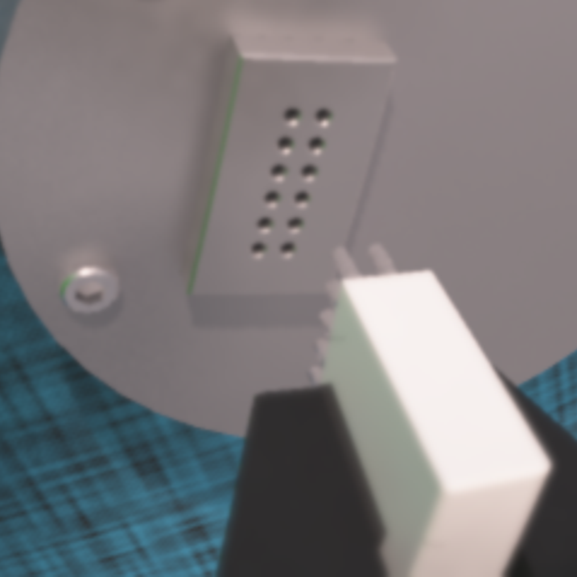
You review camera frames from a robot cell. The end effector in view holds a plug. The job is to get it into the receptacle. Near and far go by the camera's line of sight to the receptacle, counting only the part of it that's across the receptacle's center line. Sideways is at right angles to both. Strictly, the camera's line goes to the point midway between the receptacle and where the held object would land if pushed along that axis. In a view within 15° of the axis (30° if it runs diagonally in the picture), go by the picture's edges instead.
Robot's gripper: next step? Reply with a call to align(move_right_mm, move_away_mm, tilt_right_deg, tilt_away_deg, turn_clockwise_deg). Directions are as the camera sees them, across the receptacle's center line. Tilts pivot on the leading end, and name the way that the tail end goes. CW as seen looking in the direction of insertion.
align(1.0, -2.0, -2, 3, 5)
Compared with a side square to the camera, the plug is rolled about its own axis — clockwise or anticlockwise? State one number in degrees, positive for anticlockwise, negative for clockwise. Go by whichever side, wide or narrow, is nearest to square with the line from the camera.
-28
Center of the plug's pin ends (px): (341, 328)
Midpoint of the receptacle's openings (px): (290, 185)
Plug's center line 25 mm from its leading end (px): (430, 521)
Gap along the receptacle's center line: 2.09 cm
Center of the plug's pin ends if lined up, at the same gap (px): (345, 310)
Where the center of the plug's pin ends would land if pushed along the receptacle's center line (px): (288, 202)
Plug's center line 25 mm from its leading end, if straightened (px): (425, 533)
